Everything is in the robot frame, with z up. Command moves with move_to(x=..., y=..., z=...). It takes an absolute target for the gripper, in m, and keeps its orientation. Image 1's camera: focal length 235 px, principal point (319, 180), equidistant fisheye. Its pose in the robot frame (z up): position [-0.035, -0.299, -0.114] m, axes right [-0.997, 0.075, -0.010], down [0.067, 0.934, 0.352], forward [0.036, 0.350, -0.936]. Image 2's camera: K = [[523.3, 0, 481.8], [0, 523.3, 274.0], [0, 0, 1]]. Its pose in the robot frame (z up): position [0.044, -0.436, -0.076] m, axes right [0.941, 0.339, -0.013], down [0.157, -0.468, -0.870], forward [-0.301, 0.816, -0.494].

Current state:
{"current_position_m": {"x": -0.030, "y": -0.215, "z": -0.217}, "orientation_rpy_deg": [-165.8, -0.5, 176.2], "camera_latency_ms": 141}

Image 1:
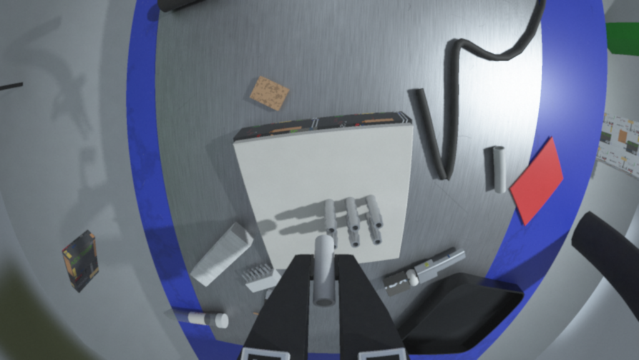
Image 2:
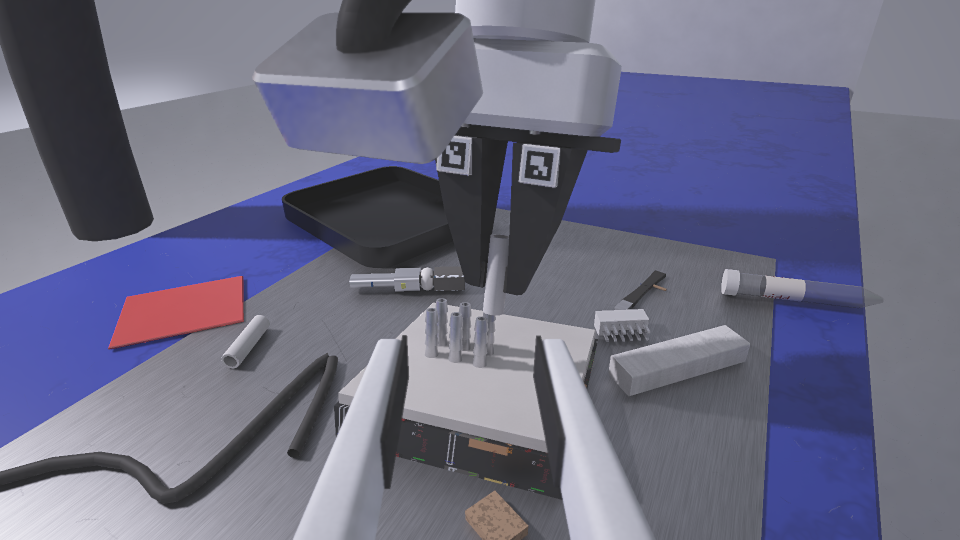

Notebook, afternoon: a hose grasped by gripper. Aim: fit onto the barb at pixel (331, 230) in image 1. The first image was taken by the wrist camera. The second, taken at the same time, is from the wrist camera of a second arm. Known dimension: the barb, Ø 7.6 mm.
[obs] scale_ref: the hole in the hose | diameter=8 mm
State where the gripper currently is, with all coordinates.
{"x": -0.030, "y": -0.215, "z": -0.217}
